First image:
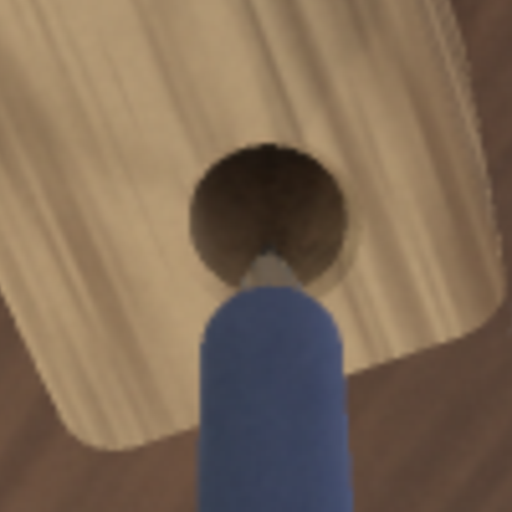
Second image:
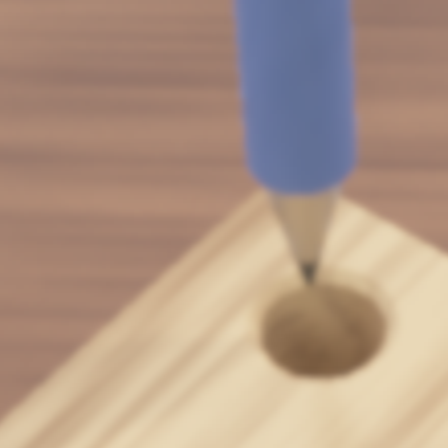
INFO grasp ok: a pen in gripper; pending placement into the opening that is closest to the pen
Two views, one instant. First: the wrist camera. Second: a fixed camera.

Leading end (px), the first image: [269, 249]
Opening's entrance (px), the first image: [268, 227]
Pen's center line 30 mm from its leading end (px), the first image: [274, 469]
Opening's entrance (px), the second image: [322, 323]
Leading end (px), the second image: [309, 282]
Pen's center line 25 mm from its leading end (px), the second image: [296, 66]
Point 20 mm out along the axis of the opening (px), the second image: [312, 158]
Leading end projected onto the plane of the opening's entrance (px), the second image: [312, 328]
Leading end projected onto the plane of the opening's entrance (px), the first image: [268, 213]

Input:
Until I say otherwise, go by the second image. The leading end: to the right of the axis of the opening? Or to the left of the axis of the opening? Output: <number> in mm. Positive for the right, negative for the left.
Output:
-0.9

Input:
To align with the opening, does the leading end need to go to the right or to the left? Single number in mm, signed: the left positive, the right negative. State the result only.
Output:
-0.9

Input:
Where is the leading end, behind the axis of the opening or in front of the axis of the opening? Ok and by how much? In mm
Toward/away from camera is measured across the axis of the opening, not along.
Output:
In front, 0.5 mm
